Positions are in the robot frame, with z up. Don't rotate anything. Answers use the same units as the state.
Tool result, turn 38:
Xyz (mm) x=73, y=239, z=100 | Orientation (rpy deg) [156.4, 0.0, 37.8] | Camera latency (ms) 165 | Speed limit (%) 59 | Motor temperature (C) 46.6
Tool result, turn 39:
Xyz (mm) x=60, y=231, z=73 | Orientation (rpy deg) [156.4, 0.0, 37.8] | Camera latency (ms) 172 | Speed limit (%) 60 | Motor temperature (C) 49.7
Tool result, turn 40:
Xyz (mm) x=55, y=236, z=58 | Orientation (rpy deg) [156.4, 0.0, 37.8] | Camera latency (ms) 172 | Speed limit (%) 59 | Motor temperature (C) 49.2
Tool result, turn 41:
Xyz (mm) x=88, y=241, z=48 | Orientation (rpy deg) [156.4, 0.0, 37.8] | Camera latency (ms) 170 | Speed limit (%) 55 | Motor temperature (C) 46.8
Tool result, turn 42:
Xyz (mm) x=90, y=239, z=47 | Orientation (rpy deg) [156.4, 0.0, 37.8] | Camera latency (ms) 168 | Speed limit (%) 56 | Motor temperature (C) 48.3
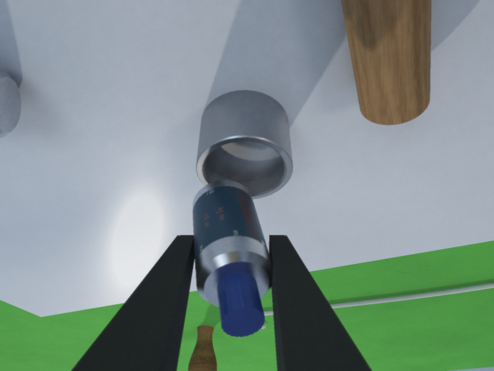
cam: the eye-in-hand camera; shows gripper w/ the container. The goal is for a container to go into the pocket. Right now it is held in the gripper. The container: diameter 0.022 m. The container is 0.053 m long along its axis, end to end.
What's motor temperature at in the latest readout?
48.3 C
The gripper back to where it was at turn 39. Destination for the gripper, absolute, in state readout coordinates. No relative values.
x=60, y=231, z=73
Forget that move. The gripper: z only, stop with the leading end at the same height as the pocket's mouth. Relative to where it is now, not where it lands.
x=0, y=0, z=-4
